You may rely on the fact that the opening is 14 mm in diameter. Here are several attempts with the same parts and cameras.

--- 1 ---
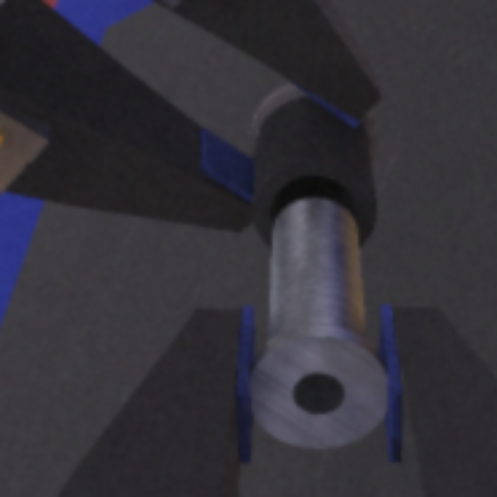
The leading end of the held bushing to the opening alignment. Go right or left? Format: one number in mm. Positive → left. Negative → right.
0.0
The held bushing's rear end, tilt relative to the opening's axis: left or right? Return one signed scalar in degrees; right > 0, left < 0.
0
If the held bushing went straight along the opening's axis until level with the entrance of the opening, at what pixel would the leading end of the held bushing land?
(314, 213)

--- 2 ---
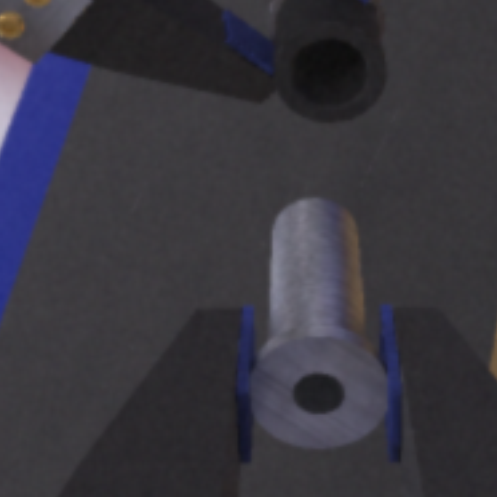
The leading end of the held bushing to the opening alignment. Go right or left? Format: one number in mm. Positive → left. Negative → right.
-3.7
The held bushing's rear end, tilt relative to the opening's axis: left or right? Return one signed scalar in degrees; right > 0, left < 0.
0
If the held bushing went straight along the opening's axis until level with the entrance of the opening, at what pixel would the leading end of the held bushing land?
(313, 141)

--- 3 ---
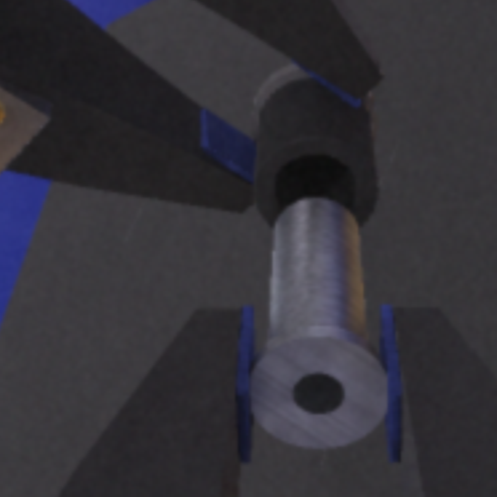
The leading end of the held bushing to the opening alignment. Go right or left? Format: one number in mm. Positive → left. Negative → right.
-0.1
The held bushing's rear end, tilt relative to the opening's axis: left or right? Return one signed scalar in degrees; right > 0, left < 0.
0
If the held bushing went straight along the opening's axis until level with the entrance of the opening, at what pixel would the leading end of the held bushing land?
(315, 209)

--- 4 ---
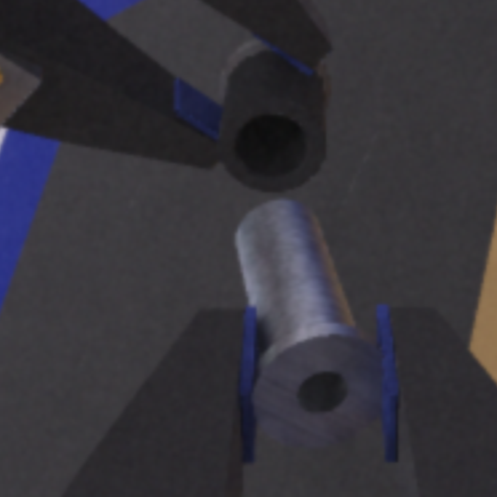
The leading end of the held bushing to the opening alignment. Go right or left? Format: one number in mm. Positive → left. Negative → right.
1.8
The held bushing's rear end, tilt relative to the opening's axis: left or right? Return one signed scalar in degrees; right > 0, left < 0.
11
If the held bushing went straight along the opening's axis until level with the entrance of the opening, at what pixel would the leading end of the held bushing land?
(281, 136)

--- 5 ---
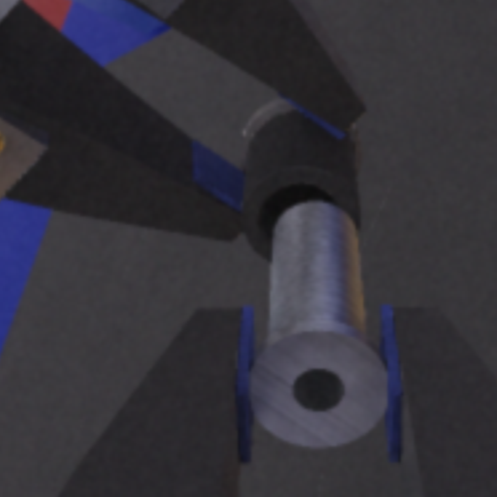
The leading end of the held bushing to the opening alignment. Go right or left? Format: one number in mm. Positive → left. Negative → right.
2.4
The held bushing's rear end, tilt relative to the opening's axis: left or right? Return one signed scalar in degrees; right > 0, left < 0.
0
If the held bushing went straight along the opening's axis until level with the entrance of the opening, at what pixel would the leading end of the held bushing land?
(314, 200)

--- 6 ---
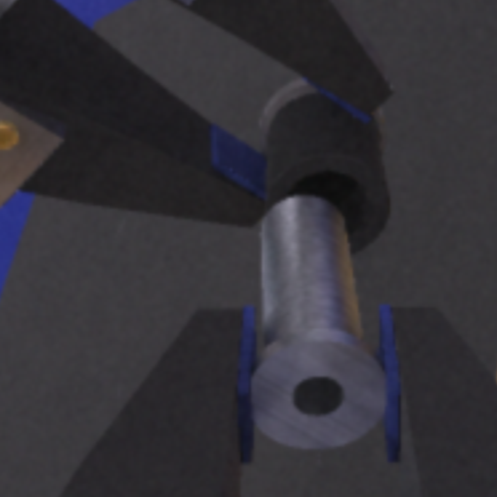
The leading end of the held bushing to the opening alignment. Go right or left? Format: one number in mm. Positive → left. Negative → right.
-4.3
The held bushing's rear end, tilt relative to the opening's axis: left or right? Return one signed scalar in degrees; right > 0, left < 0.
2
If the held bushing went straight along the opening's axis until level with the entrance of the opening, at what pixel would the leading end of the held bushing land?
(302, 207)

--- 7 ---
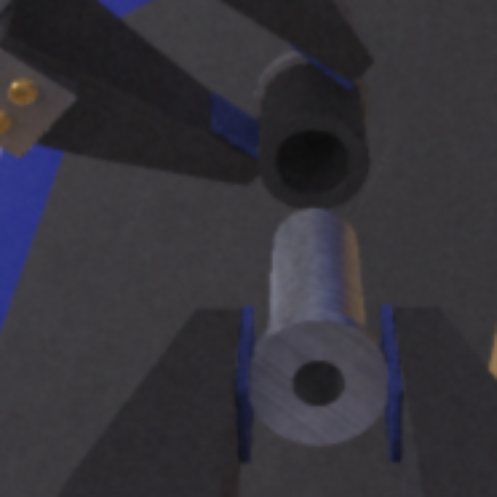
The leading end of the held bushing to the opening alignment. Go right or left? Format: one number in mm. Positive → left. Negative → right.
0.0
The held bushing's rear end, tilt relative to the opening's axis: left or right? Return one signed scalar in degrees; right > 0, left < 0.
0
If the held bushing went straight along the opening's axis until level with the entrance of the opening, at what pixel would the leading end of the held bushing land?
(313, 164)

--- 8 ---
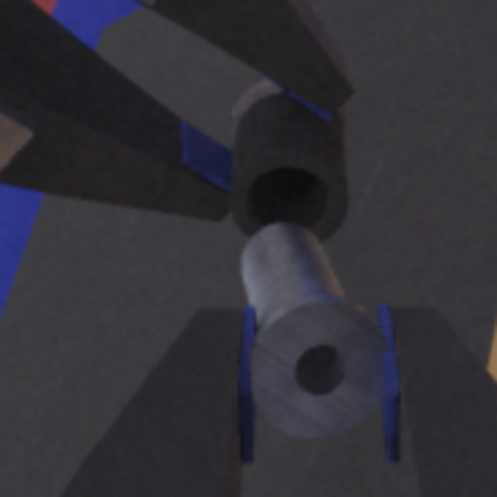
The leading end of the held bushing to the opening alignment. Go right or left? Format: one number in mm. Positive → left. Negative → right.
-0.7
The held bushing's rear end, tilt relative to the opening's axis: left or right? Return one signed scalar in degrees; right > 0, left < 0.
9
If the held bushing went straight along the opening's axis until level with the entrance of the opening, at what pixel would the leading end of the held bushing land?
(284, 214)
